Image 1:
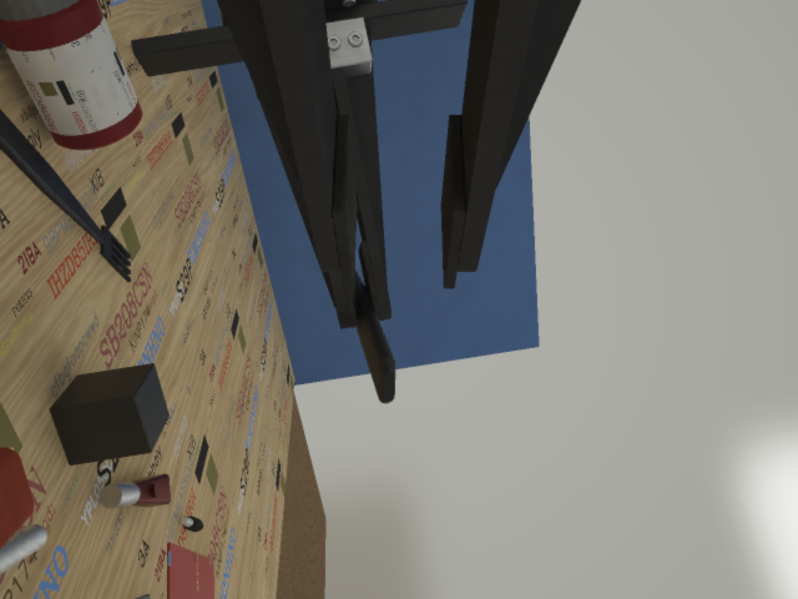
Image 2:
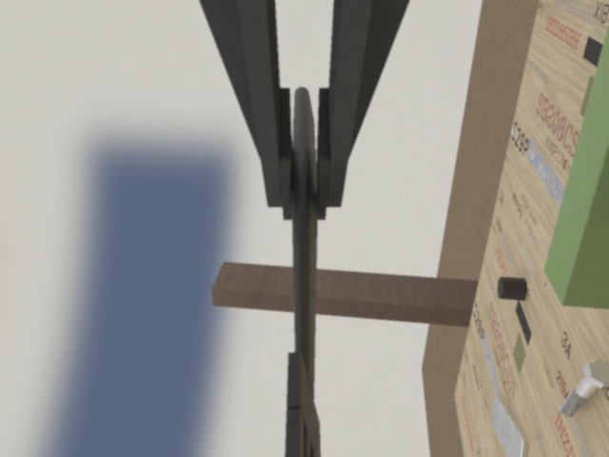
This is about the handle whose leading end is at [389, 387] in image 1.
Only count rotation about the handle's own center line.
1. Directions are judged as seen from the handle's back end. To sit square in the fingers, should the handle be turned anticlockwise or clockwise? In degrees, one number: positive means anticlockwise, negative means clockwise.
-10

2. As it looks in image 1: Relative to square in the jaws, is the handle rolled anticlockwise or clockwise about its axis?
Clockwise

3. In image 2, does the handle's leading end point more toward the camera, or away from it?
Away

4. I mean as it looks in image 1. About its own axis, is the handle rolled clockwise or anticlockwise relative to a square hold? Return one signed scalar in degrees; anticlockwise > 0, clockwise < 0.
-10
